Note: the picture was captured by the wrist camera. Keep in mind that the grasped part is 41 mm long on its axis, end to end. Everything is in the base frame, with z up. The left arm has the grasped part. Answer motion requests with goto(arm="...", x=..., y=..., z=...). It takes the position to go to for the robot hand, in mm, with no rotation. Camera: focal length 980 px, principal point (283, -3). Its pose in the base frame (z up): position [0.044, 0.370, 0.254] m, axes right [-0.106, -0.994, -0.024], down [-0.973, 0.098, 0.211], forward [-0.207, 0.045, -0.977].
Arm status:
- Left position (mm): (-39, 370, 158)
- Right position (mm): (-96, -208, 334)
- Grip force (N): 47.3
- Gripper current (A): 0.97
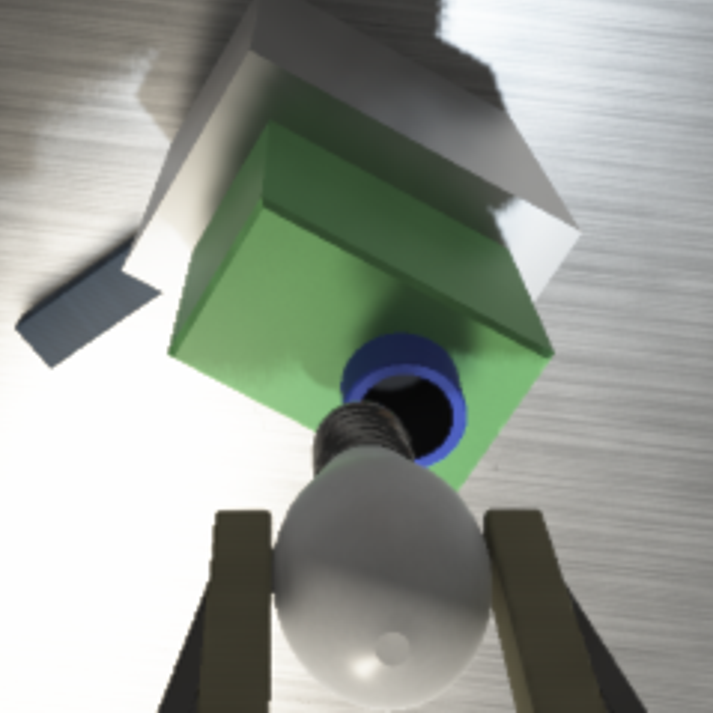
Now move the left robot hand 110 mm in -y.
goto(arm="left", x=-39, y=260, z=158)

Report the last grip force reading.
47.3 N

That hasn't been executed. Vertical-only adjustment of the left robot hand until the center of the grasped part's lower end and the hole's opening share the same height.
goto(arm="left", x=-39, y=370, z=148)
